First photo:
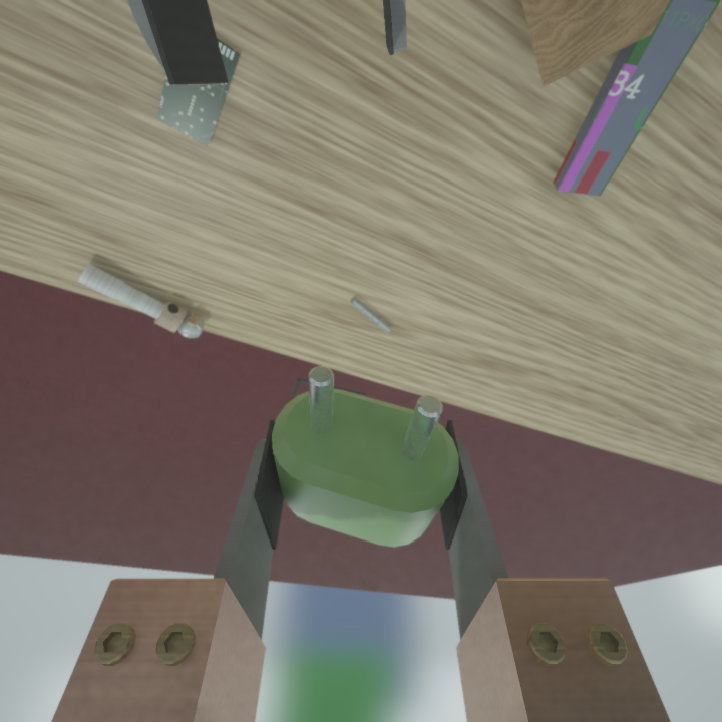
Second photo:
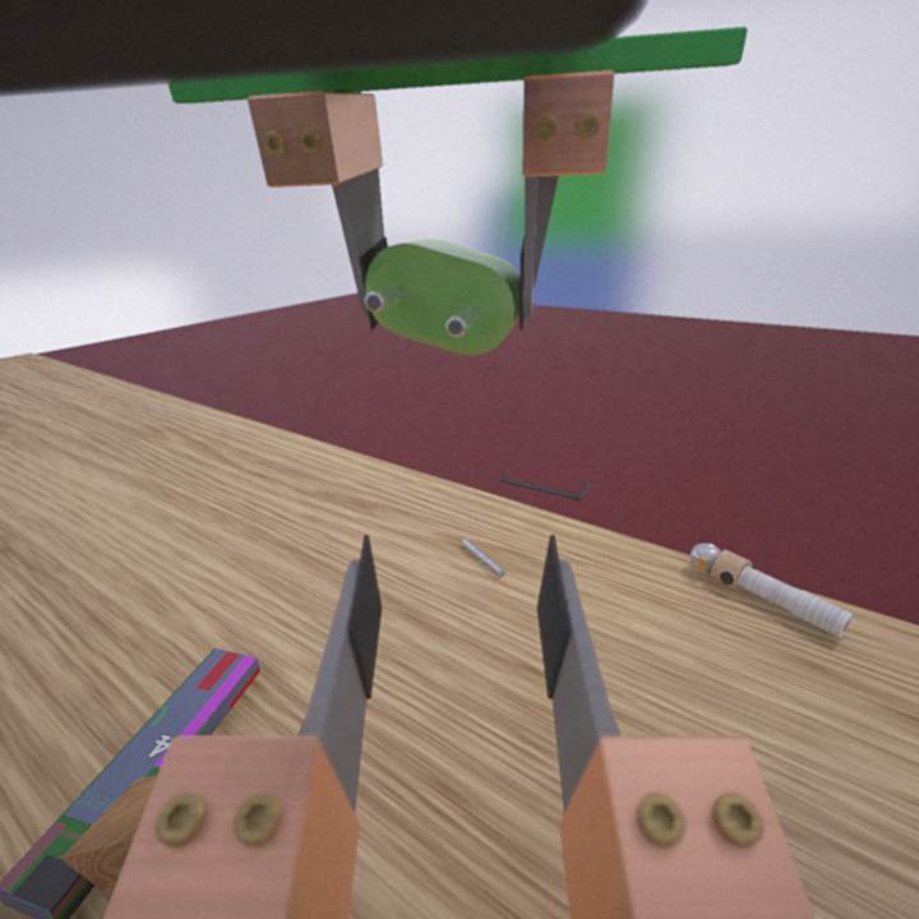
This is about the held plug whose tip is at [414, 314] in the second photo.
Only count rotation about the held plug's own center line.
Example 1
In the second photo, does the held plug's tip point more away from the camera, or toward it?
Toward
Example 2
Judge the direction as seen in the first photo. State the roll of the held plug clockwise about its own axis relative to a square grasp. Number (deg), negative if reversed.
16
